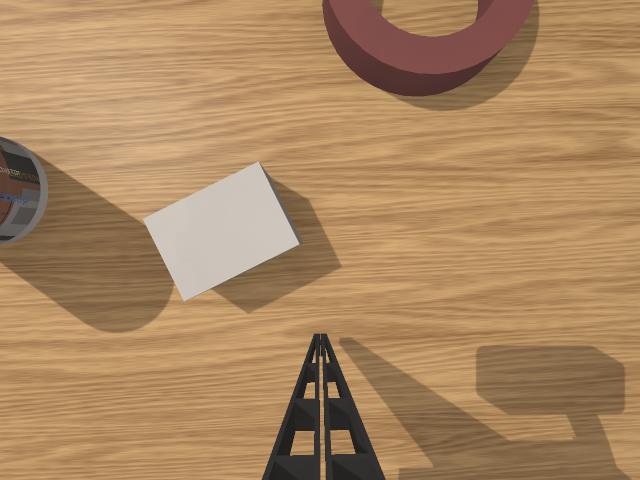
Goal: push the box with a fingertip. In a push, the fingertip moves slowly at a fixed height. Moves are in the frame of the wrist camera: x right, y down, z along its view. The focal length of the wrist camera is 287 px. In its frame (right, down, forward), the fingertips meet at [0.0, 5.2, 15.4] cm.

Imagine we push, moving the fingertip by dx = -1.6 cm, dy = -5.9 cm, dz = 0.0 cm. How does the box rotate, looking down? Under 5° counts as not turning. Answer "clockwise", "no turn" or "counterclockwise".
counterclockwise

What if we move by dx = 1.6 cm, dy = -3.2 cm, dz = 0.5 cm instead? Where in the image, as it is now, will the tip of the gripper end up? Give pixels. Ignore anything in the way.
[348, 276]

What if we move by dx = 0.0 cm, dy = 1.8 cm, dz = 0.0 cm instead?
[320, 371]
